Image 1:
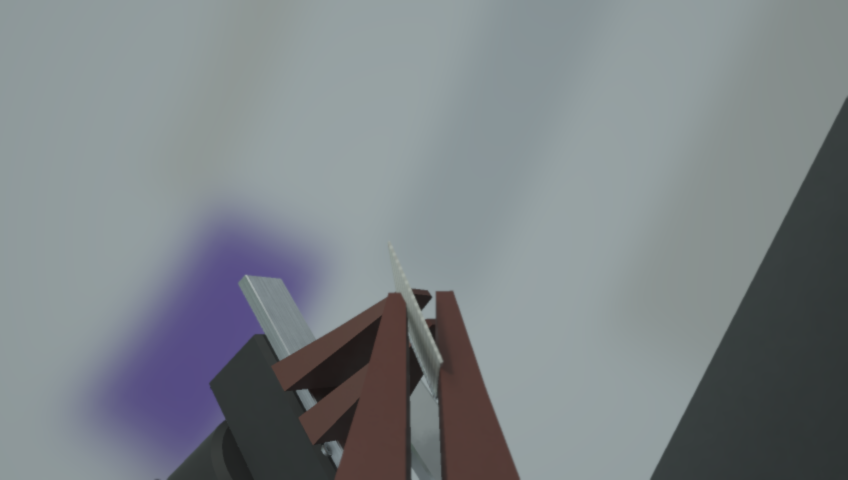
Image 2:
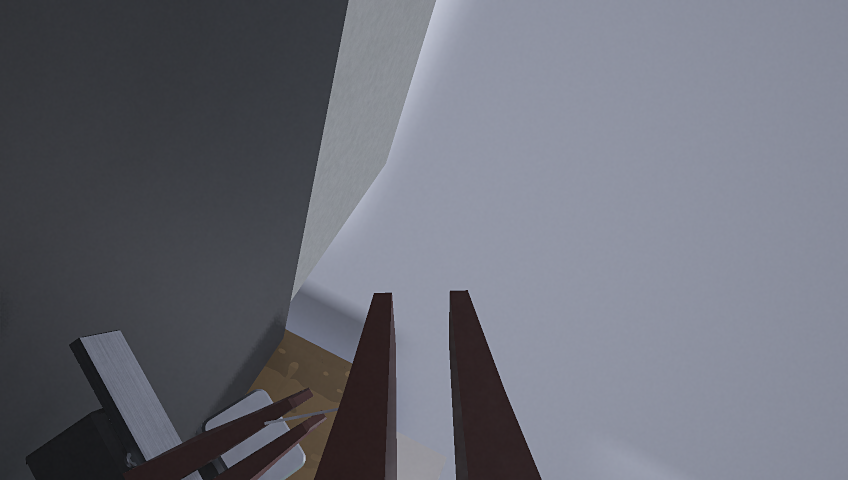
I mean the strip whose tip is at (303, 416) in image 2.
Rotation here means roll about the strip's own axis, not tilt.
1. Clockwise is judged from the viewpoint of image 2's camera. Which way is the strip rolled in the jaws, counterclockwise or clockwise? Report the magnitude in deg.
21.6 deg clockwise
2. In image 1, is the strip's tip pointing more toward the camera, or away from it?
away
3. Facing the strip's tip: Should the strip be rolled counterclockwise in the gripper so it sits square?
yes
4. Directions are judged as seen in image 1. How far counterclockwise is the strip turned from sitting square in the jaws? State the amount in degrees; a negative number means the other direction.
21.6
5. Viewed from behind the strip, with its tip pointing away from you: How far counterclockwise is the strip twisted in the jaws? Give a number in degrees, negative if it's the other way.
21.6
